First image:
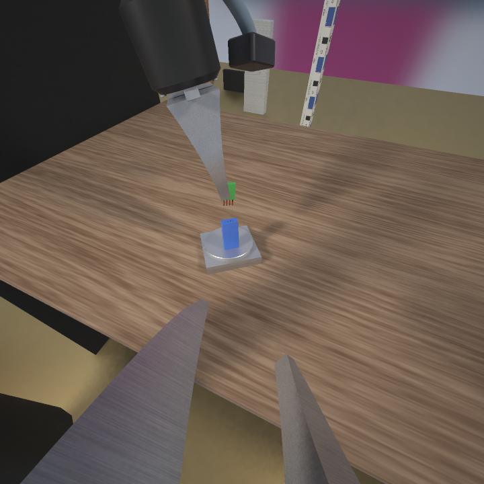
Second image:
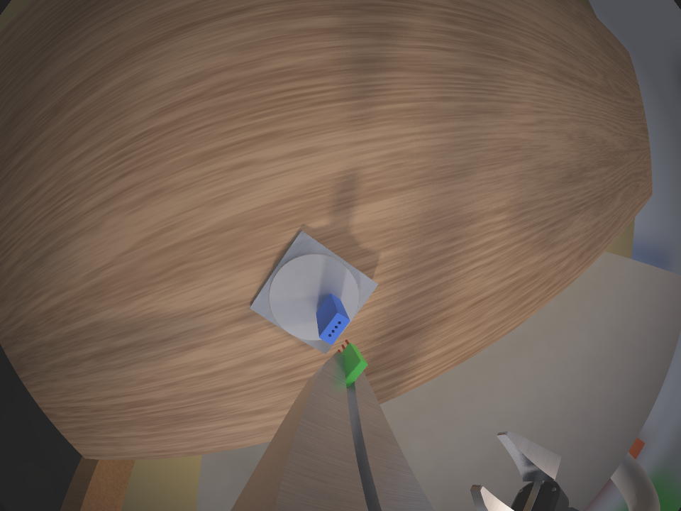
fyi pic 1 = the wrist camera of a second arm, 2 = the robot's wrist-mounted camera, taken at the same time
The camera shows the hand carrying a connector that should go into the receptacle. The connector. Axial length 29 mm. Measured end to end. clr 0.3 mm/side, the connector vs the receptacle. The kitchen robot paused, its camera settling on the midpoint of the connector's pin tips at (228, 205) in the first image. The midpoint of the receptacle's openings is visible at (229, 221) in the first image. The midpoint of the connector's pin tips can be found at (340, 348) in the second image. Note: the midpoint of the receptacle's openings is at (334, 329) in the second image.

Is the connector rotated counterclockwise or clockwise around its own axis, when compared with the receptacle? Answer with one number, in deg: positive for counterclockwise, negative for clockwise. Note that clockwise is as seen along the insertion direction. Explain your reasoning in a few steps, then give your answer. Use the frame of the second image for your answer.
Across its tip, its midline runs from (334, 356) to (347, 339)
Matched to the receptacle, that would run from (334, 356) to (346, 339)
So it's rolled about 2° clockwise
Answer: -2
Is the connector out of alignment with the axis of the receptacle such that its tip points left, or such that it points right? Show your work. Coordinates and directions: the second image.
Tip at (340, 348)
20 mm back along its center line: (349, 365)
If it were straight, that would be at (346, 367)
The difference has a component of 3.4 px right
At about 2.08 px/mm, that's 3.4 / 2.08 = 1.6 mm
Its back end leans asin(1.6 / 20) = 5° that way, so its tip points left
Answer: Left
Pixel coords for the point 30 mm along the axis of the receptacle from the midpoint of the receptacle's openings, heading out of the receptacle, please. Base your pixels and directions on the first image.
(228, 200)
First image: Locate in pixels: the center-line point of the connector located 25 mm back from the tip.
(228, 186)
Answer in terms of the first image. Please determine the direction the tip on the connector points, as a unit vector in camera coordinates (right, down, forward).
[-0.07, 0.76, 0.65]
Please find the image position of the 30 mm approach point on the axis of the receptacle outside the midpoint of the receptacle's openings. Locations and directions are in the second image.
(341, 351)
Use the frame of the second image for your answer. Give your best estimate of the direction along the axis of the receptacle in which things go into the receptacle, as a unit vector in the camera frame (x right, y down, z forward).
[-0.14, -0.15, 0.98]
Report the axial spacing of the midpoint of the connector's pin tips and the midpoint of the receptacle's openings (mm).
24.1 mm
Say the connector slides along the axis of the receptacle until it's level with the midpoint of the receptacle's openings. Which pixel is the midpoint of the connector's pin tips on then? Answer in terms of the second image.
(335, 330)
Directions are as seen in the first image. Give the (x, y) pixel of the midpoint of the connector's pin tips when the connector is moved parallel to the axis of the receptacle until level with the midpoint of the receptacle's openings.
(229, 221)
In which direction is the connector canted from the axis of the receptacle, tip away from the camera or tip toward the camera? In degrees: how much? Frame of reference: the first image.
Away, 1 degree
